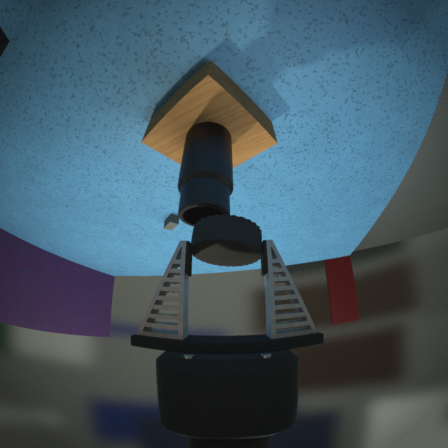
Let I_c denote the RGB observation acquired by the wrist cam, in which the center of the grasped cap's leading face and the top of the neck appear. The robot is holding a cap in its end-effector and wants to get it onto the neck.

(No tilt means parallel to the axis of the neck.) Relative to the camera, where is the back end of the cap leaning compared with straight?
Toward the camera

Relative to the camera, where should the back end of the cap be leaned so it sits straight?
Away from the camera

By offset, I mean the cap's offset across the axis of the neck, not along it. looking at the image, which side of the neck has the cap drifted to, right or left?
right

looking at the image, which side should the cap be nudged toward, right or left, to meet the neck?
left

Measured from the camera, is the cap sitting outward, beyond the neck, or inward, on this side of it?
Inward

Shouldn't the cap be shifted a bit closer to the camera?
No

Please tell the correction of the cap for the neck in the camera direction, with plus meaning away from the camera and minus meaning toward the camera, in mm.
+7 mm

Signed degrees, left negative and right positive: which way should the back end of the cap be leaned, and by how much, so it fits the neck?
+5°
